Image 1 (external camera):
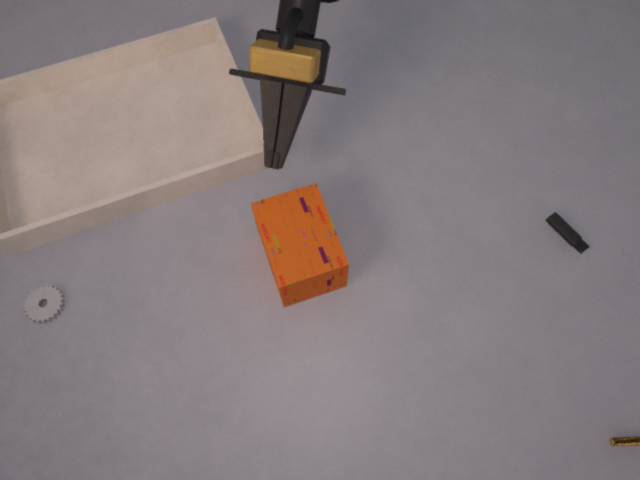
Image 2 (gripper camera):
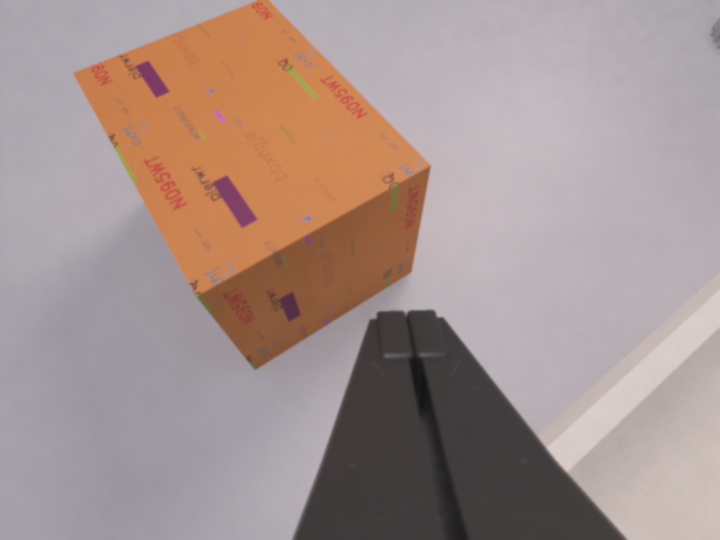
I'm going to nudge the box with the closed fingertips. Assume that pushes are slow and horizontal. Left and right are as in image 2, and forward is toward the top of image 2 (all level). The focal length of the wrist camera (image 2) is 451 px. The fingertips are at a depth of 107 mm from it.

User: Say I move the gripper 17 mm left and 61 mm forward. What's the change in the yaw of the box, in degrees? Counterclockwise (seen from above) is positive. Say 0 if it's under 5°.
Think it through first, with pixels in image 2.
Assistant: The push goes from (405, 341) to (338, 148).
In image 2, it goes mostly up.
The center of mass is at (260, 183). Projected to the push's height, it's at (242, 128).
The push's line passes right of the center of mass.
Pushing up, right of the center of mass, turns it counterclockwise.
Answer: 16

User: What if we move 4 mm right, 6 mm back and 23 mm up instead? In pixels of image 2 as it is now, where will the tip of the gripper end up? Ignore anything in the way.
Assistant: (439, 329)

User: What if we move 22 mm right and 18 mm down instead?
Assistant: (482, 362)

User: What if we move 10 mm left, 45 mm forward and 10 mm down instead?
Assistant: (364, 212)

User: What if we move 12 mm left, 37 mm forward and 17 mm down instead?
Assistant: (356, 247)

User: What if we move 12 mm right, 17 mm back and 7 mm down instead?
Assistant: (457, 420)

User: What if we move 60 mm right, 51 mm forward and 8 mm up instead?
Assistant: (619, 152)
